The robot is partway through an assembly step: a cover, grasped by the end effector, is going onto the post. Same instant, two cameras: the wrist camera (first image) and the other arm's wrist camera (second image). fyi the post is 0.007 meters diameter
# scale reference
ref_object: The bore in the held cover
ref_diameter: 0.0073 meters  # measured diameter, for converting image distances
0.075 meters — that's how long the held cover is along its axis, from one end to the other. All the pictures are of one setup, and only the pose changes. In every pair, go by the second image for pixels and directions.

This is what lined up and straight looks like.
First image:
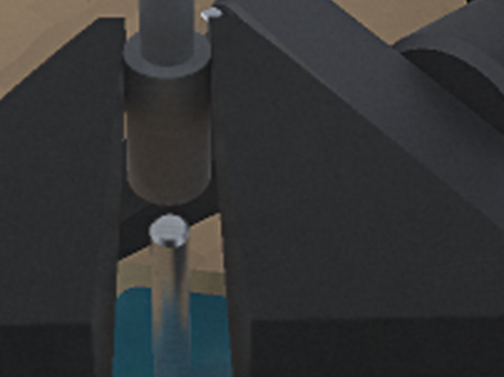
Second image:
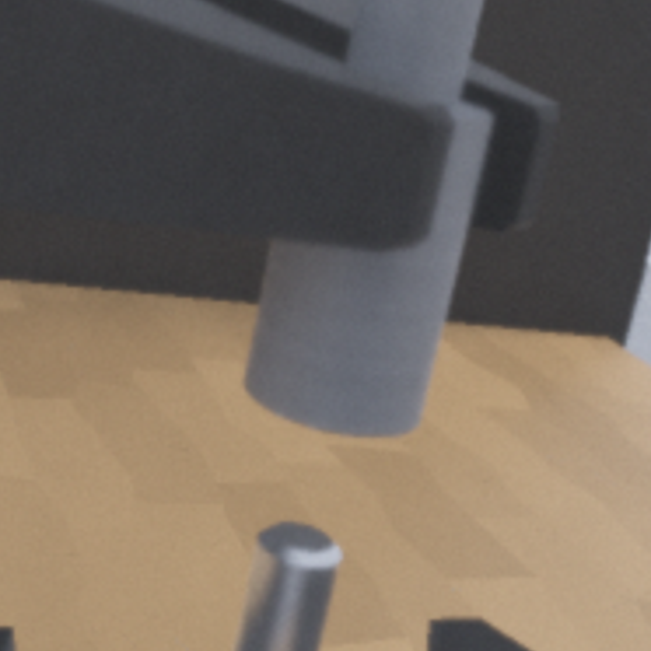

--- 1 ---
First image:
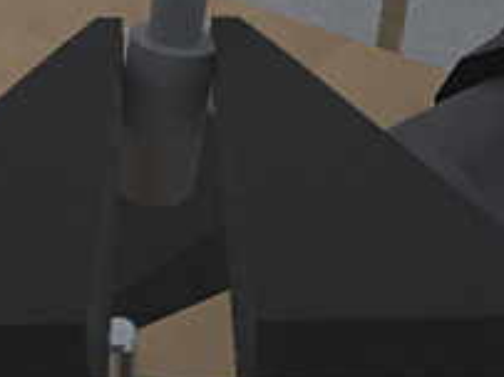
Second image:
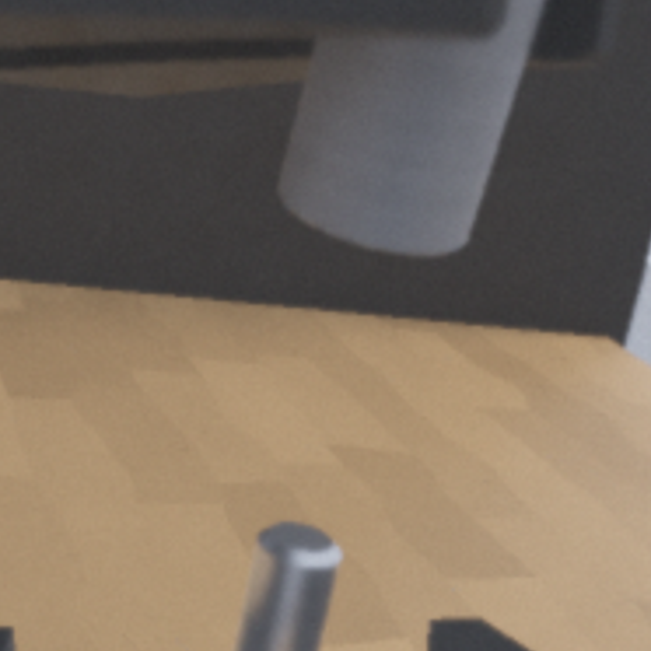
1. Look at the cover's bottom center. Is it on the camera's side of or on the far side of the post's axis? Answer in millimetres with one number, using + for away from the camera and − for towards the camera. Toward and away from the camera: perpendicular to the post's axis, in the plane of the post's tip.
-4.5
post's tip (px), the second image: [301, 536]
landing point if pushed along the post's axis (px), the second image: [294, 560]

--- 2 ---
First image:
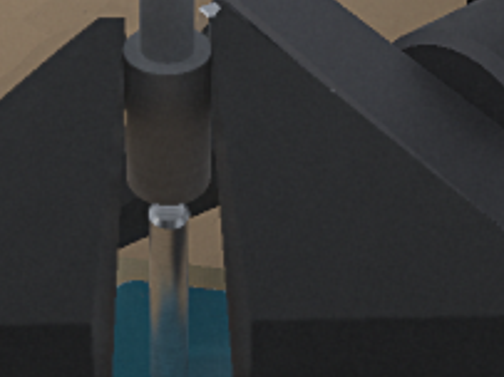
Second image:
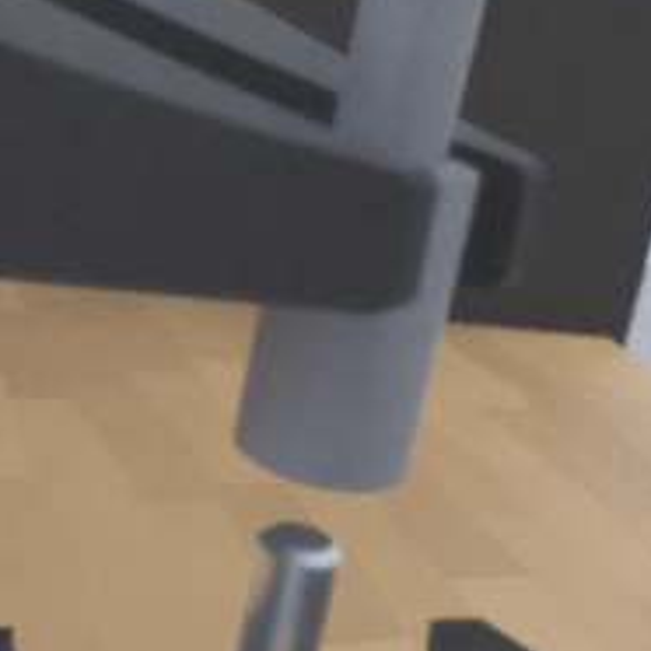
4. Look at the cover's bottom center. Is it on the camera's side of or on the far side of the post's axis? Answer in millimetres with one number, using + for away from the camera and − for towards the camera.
0.1
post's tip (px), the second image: [301, 536]
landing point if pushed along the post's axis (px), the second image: [301, 536]

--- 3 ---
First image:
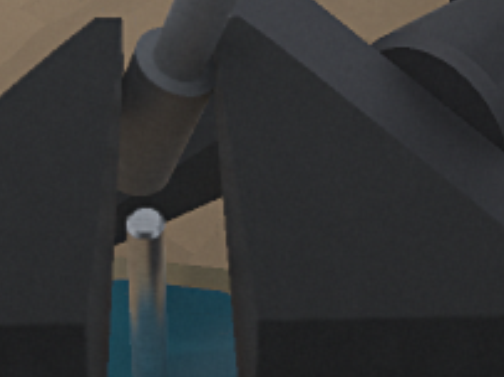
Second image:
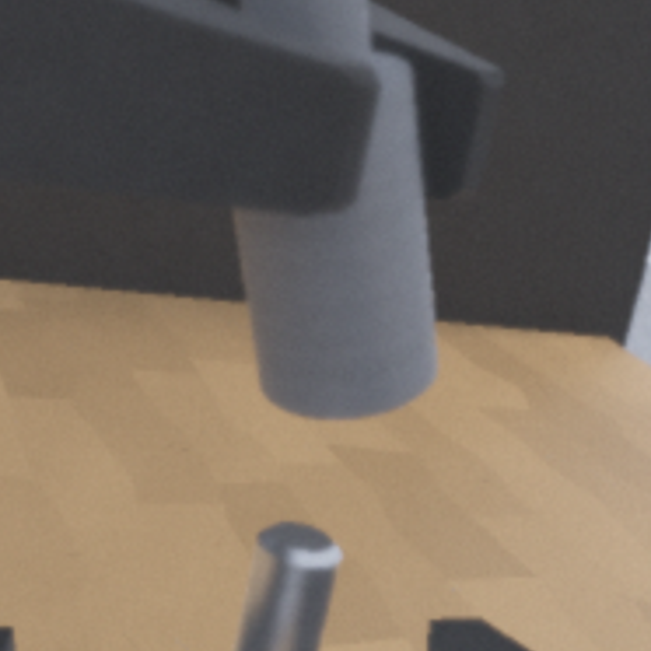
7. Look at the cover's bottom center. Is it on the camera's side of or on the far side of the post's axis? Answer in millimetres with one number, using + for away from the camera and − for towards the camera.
1.8
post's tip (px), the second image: [301, 536]
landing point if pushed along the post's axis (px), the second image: [314, 530]
